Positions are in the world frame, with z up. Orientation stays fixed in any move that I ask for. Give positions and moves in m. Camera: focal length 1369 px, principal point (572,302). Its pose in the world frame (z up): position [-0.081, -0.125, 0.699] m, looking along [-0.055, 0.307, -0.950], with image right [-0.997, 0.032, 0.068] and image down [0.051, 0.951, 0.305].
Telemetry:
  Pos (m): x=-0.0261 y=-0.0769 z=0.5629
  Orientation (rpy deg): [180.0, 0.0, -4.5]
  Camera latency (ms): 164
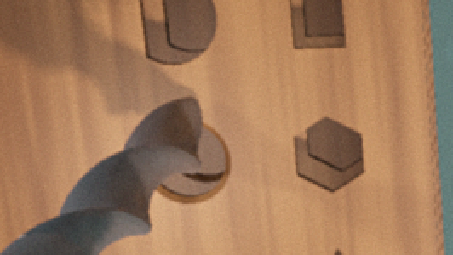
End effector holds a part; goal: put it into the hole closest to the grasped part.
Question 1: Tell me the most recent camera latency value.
164 ms
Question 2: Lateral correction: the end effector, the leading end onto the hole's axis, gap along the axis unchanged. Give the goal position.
x=-0.0251 y=-0.0712 z=0.5629
